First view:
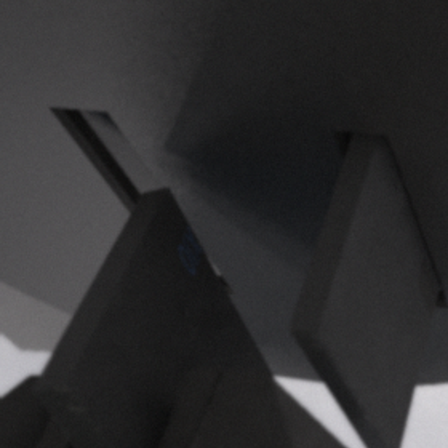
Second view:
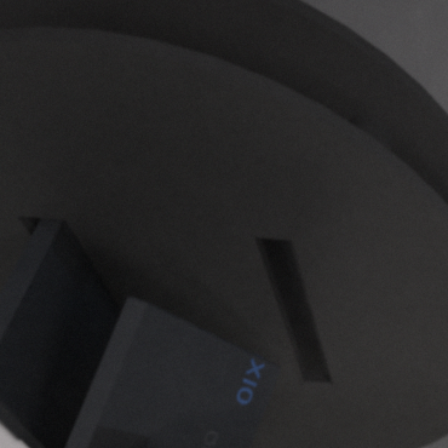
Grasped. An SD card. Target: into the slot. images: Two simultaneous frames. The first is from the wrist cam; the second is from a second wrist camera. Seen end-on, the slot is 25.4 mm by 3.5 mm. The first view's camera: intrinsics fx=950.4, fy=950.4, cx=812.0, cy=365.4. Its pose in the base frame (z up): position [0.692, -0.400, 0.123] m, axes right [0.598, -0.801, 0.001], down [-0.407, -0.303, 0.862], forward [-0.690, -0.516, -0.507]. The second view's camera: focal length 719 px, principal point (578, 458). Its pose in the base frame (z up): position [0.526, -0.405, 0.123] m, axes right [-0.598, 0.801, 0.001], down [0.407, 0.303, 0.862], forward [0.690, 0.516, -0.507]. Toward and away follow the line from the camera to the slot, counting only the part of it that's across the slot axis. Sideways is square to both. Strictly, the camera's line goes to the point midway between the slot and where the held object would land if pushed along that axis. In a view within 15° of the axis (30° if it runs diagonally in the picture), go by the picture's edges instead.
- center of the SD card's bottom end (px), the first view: (221, 303)
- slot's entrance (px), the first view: (153, 212)
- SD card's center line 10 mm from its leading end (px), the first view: (203, 358)
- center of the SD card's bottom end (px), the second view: (216, 336)
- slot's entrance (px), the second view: (296, 322)
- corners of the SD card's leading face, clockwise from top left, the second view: (128, 295), (147, 301), (282, 367), (267, 361)
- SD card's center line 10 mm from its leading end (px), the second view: (182, 422)
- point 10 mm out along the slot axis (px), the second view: (278, 390)
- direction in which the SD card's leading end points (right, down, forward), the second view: [0.33, -0.94, 0.08]
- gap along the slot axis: 7 mm
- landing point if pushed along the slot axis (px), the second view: (231, 291)
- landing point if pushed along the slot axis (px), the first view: (242, 247)

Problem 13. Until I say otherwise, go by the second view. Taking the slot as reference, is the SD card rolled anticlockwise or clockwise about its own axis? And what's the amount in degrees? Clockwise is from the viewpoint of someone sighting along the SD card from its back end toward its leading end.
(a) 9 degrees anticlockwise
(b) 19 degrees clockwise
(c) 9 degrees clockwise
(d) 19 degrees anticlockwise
a

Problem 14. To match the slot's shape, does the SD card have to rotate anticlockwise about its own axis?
no

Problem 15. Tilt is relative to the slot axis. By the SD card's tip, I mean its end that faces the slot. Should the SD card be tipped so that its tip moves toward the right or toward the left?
Its tip should move toward the left.

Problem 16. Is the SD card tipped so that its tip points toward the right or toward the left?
Its tip points toward the right.

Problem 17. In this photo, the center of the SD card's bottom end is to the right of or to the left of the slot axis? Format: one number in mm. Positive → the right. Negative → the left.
-7

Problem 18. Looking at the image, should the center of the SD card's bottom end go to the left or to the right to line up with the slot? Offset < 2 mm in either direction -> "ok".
right

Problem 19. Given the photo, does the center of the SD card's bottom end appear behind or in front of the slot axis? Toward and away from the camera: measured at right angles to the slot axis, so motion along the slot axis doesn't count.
in front

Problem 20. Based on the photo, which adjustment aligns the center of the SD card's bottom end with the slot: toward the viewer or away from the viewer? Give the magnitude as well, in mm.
away, 2 mm

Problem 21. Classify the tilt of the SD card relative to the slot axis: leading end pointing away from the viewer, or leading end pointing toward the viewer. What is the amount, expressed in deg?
toward, 31 degrees

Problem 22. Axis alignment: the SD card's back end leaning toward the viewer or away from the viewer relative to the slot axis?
away

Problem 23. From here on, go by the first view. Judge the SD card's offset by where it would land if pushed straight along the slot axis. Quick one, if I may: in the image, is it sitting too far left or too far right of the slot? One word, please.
right

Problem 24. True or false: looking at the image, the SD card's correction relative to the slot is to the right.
False
